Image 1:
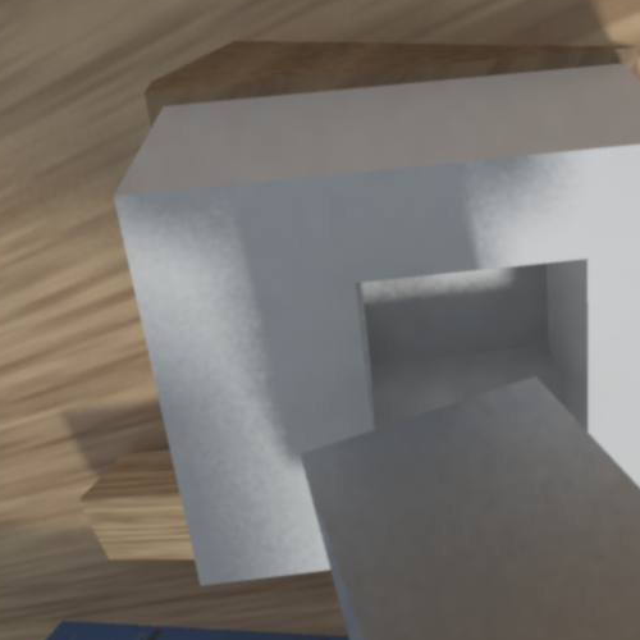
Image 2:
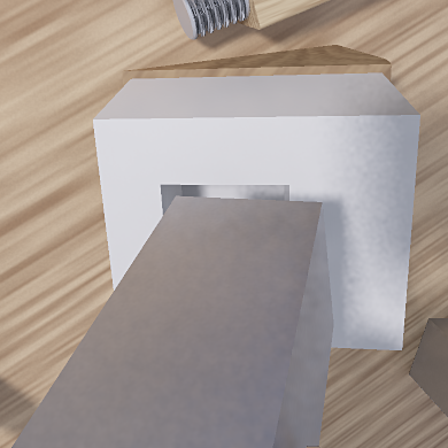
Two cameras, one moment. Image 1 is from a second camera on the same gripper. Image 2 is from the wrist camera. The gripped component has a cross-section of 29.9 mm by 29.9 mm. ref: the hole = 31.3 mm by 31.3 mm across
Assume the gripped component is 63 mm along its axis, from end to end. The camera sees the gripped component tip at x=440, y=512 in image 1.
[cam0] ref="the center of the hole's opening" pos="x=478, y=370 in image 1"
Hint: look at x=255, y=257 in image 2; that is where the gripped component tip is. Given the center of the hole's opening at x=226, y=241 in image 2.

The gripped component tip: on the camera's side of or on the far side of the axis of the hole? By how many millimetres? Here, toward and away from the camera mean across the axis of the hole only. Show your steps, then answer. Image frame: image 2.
Image 2: tip at x=255, y=257, hole at x=226, y=241
Image 1: tip at x=440, y=512, hole at x=478, y=370
Let g be the gap along the axis, d the offset away from image 2's camera, and s the offset to the right in image 2
s ≈ 6.9 mm
In image 2 it looks 2.3 mm out along the axis: 0.54 g + 0.84 d - 0.04 s = 2.3
In image 1 it looks 16.0 mm out along the axis: 0.55 g - 0.81 d - 0.2 s = 16.0
Solving: g = 18.6 mm, d = -8.9 mm
Final answer: 8.9 mm to the camera's side
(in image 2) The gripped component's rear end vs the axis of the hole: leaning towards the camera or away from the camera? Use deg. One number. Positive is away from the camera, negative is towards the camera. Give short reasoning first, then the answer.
If it were straight, the gripped component would be seen about 34° from end-on
It's seen about 42° from end-on
Its rear end leans 42 - 34 = 8° away from the camera, so its tip points towards the camera
Final answer: 8
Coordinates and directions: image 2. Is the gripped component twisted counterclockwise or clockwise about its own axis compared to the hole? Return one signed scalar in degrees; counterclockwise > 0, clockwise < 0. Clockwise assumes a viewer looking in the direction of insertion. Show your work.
Across its tip, its midline runs from x=193, y=251 to x=323, y=262
Matched to the hole, that would run from x=193, y=246 to x=324, y=268
So it's rolled about 5° counterclockwise
Final answer: 5
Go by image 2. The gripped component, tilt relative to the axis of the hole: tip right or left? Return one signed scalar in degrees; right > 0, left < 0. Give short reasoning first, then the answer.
Tip at x=255, y=257
30 mm back along its center line: x=213, y=379
If it were straight, that would be at x=254, y=370
The difference has a component of 39.8 px left
At about 6.43 px/mm, that's 39.8 / 6.43 = 6.2 mm
Its rear end leans asin(6.2 / 30) = 12° that way, so its tip points right
Final answer: 12
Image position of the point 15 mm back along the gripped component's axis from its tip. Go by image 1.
x=482, y=587
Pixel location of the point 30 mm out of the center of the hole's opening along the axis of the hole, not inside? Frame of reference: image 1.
x=514, y=516
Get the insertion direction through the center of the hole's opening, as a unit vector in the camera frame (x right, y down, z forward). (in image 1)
[-0.10, -0.40, 0.91]
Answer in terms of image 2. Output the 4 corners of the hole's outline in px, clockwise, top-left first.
x=160, y=184, x=289, y=185, x=289, y=295, x=169, y=292
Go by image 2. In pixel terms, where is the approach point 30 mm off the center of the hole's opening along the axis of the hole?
x=216, y=326
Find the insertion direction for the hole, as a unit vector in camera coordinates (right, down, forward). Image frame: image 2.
[0.12, -0.30, 0.95]
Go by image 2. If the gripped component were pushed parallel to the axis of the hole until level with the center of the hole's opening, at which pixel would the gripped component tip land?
x=256, y=212
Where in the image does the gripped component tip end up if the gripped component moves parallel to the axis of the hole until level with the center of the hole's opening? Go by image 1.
x=427, y=424
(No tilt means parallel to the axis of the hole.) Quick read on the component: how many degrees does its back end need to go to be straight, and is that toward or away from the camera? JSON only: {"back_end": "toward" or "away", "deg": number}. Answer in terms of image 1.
{"back_end": "away", "deg": 5}
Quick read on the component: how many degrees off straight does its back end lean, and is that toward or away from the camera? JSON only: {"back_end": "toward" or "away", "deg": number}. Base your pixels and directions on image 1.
{"back_end": "toward", "deg": 5}
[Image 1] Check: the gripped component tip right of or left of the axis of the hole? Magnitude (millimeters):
8.5 mm left
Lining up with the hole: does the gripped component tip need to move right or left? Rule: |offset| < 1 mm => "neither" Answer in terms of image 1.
right
